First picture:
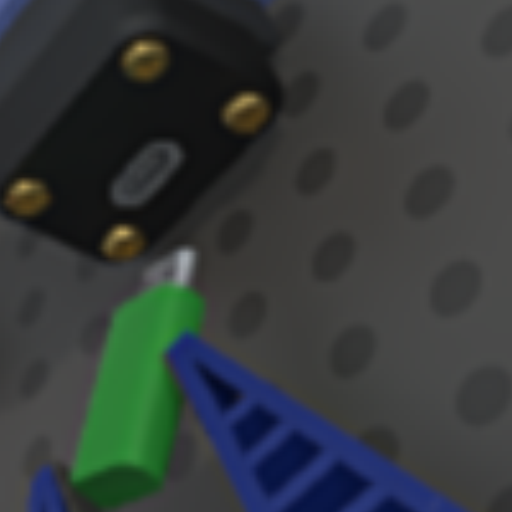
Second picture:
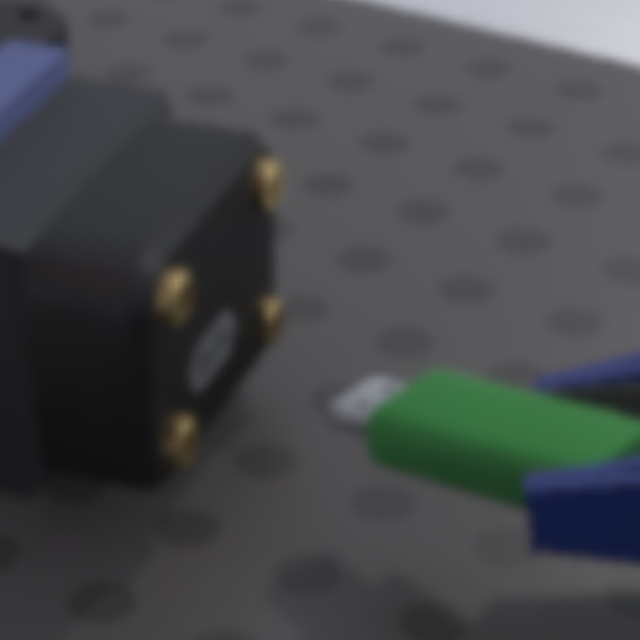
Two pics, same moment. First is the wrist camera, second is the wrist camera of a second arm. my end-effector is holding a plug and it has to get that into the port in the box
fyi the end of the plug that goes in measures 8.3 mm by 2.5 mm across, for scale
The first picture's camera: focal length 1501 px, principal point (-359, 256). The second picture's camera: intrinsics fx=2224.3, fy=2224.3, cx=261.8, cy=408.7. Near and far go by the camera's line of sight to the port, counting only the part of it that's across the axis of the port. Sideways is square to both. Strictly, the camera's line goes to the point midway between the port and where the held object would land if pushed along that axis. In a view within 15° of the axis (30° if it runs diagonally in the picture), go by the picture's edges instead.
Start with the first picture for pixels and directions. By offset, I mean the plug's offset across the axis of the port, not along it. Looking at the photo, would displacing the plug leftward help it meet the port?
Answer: No

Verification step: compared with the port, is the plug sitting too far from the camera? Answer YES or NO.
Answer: YES

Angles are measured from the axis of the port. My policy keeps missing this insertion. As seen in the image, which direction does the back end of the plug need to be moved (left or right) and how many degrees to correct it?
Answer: Right, 26 degrees

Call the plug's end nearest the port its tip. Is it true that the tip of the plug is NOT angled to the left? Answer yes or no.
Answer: yes

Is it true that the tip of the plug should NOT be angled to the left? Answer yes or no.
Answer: no

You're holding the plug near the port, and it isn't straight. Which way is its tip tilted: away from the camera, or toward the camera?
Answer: toward

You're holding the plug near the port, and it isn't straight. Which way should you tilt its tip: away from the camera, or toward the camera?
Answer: away
